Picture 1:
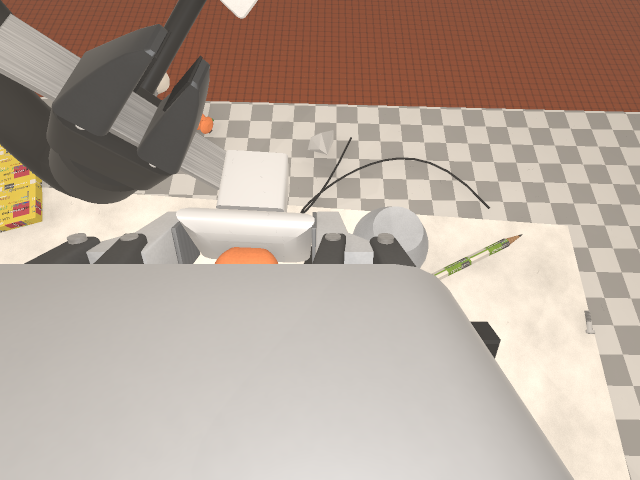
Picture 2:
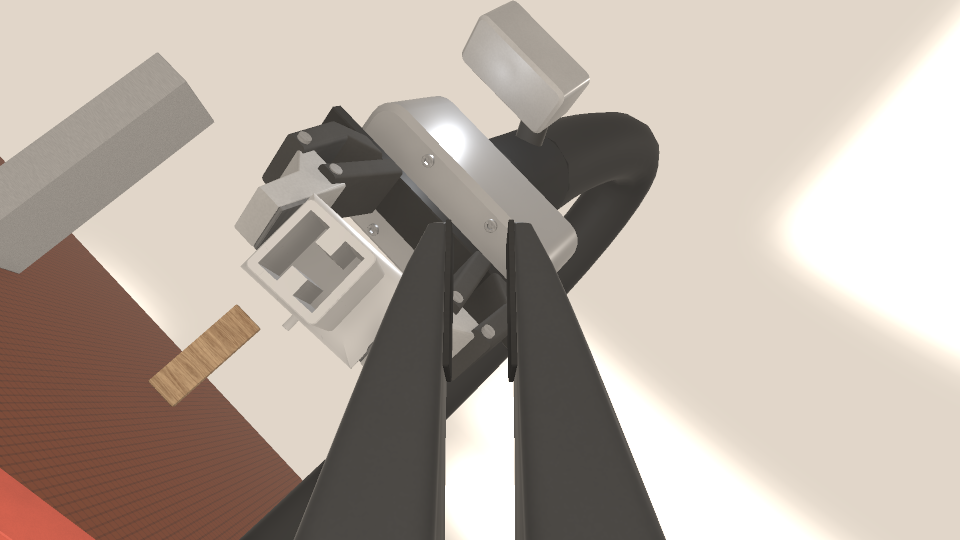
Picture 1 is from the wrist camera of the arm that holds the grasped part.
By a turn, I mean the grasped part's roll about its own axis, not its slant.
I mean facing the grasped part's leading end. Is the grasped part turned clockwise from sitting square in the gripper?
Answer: no

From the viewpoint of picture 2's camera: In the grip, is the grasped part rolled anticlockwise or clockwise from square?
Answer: anticlockwise

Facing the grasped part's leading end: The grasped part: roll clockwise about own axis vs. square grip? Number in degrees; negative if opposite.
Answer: -4.4
